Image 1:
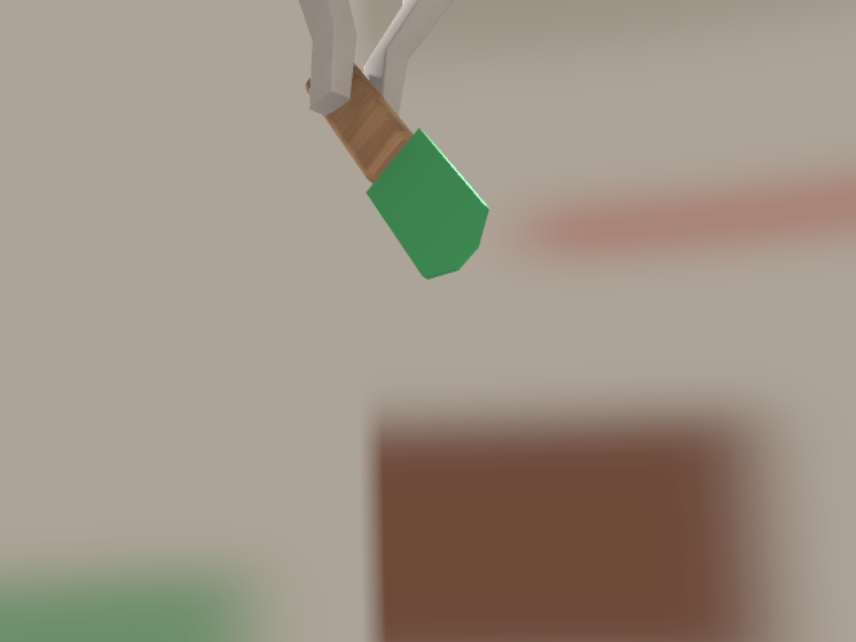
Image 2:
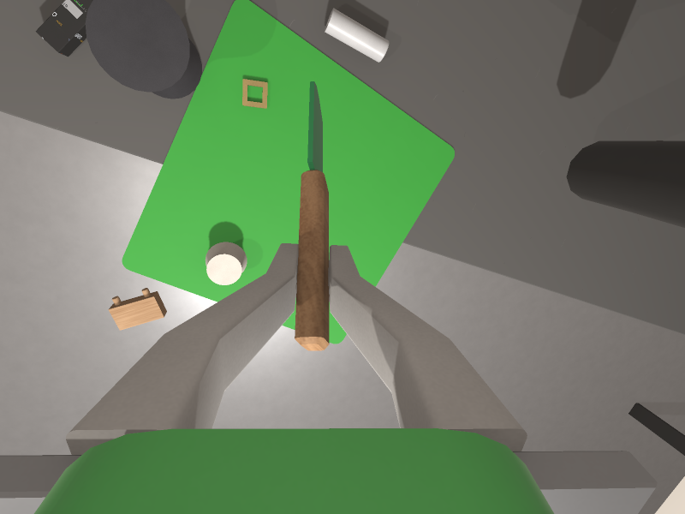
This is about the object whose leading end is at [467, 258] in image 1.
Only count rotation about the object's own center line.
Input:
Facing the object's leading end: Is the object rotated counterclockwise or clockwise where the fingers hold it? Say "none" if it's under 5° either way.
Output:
Clockwise
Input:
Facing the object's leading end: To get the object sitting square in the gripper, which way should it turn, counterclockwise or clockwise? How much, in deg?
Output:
Counterclockwise, 11°
